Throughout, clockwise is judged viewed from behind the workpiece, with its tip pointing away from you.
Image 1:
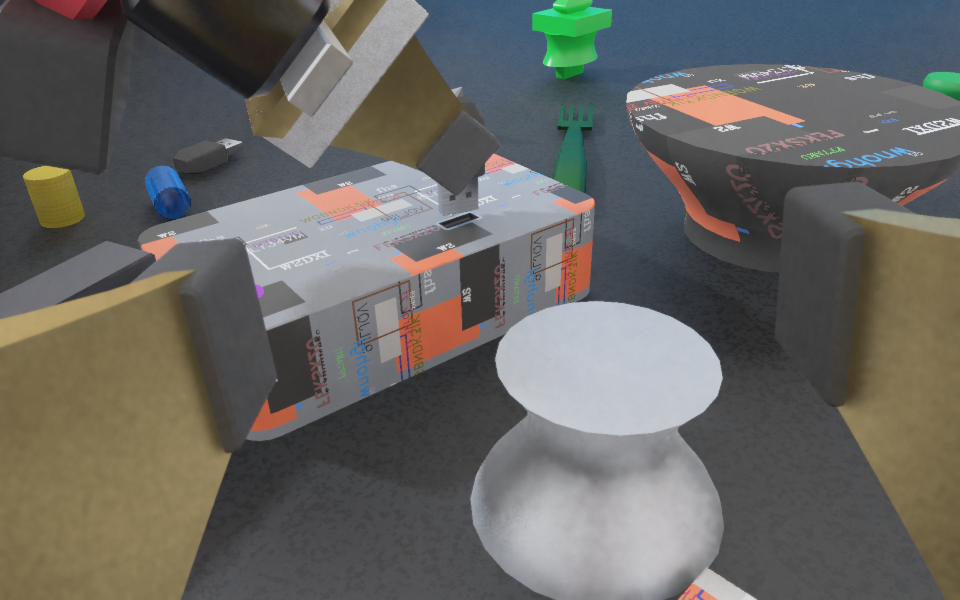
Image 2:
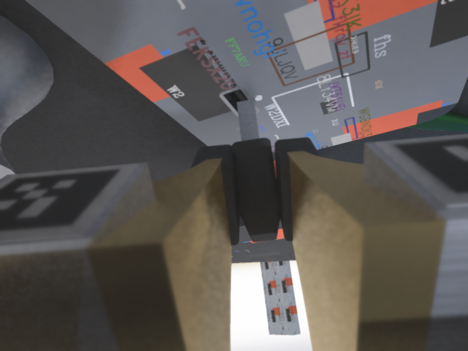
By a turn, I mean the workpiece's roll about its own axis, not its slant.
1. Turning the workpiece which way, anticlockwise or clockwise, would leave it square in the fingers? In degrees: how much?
3° clockwise
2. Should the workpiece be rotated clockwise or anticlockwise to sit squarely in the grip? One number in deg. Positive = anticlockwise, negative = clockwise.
-3
